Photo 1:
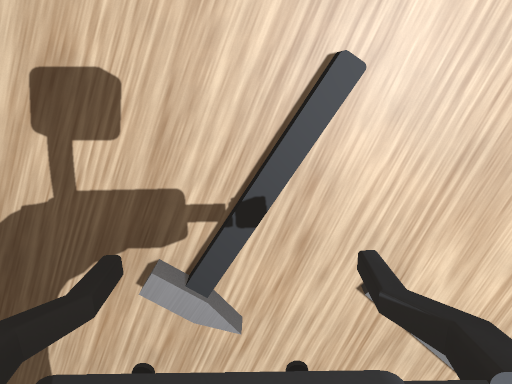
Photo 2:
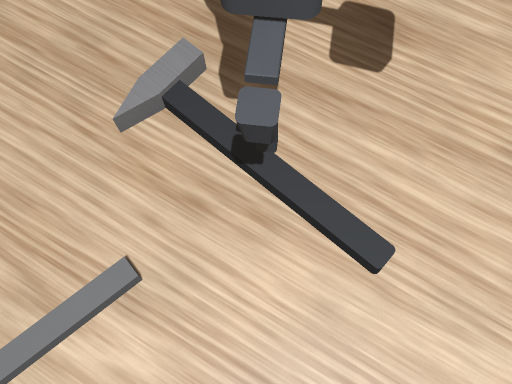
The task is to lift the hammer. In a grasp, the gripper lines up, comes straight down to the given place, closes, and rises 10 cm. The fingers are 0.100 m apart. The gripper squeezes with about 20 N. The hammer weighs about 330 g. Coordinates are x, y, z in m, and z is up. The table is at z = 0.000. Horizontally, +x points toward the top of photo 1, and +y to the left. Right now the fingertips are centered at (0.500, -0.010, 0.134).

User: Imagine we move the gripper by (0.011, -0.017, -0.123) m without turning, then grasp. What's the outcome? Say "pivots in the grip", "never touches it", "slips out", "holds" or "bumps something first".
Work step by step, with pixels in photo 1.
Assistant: Open fingertips: (203, 168) and (339, 164)
Their height above the table: 0.011 m
Way in: clear.
The fingers overlap it by 0.006 m from their tips.
Width at the pads: 0.028 m
Once gripped, the pads press on it about 25° from head-on.
Weight: about 330 g
Center of mass: (197, 282), 0.119 m horizontally from the middle of where it's gripped
That's more twist than the pads can resist.
Answer: pivots in the grip
